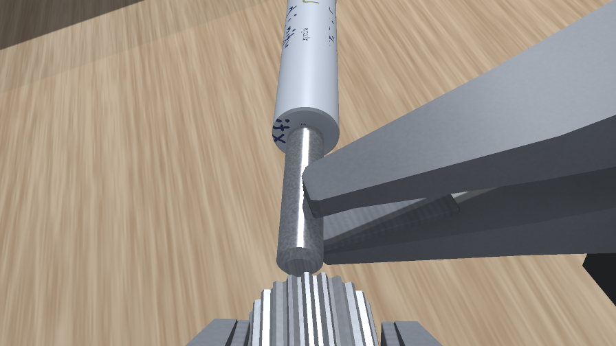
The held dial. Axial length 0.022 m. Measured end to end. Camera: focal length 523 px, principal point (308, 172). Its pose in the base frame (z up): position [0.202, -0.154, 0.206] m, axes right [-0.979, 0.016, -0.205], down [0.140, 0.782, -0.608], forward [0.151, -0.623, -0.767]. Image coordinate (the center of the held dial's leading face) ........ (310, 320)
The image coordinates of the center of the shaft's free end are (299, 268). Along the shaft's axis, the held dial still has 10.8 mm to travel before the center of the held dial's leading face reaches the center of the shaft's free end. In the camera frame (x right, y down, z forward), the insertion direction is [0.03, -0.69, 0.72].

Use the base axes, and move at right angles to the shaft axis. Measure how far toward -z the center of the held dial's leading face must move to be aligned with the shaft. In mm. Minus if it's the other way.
-0.4
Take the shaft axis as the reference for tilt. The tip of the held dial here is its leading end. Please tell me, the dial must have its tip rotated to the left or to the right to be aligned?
To the right.
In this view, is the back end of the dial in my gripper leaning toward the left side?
No
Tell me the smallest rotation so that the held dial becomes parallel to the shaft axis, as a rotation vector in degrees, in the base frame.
[-14, 1, -7]
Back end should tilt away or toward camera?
away
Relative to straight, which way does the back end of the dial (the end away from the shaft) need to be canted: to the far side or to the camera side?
Far side
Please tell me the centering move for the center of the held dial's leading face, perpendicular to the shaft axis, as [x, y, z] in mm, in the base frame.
[2.3, -0.1, 0.4]
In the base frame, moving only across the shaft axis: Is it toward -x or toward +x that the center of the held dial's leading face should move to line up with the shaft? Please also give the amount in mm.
+x, 2.3 mm
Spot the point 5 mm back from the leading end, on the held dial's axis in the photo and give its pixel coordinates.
(312, 342)
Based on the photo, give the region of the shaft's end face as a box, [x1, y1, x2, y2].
[283, 258, 315, 277]
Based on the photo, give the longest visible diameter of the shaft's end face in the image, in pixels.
32 px
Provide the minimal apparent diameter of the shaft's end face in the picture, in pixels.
19 px
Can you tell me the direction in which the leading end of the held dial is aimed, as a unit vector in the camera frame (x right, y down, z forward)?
[-0.05, -0.47, 0.88]
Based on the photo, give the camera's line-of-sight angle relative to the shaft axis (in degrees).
54°
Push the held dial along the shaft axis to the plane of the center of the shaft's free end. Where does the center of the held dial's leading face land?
(311, 268)
